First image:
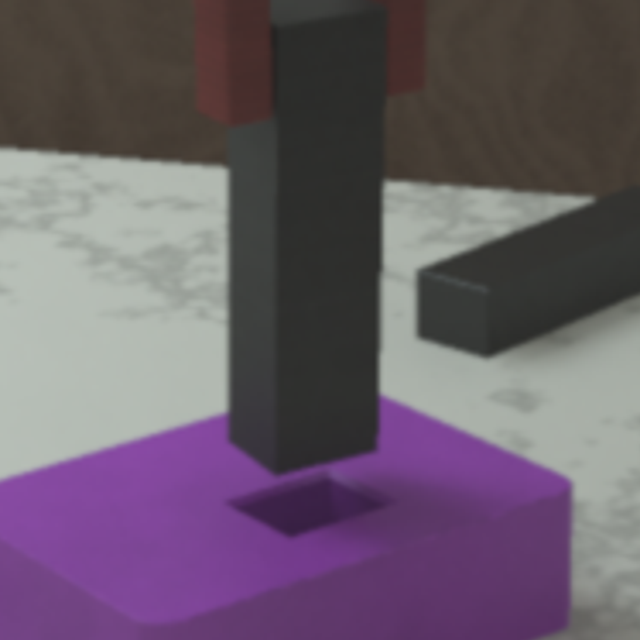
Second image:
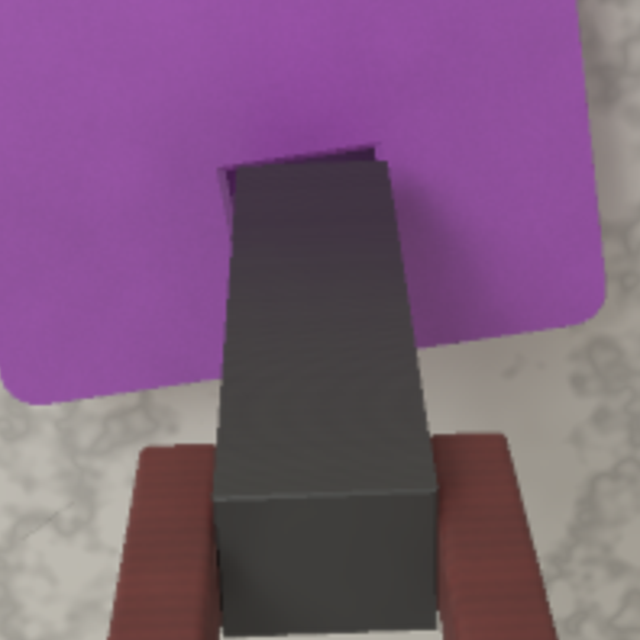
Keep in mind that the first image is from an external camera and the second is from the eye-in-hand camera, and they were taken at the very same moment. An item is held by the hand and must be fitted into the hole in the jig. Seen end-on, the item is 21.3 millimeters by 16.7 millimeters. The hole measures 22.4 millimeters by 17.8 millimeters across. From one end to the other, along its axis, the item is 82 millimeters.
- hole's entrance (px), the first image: (310, 502)
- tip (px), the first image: (303, 447)
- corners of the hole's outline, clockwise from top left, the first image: (230, 502), (329, 471), (391, 501), (291, 534)
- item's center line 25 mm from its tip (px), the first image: (304, 318)
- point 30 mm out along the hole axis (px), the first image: (308, 344)
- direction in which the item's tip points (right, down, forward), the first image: [0.04, 0.91, 0.42]
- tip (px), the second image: (314, 215)
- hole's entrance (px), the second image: (309, 216)
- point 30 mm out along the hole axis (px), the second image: (312, 301)
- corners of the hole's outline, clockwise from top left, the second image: (224, 173), (374, 150), (391, 259), (245, 281)
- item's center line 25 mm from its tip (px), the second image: (317, 295)
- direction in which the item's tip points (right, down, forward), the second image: [-0.02, -0.39, 0.92]
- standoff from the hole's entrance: 9.0 mm
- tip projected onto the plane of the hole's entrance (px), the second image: (313, 192)
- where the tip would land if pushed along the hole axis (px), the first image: (303, 494)
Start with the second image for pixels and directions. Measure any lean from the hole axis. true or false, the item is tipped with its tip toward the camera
true
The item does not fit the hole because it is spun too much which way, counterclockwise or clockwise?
clockwise
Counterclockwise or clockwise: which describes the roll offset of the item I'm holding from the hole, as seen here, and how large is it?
Clockwise, 7.0°.
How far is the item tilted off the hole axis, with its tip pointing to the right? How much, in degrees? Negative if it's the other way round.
0.0
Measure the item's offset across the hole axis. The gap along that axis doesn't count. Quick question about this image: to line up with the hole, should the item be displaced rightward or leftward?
It should be displaced leftward.
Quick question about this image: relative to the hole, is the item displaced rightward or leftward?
It's displaced rightward.
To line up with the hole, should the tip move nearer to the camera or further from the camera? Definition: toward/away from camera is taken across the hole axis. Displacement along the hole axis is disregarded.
further
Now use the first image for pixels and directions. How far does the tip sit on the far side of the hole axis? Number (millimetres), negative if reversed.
3.7
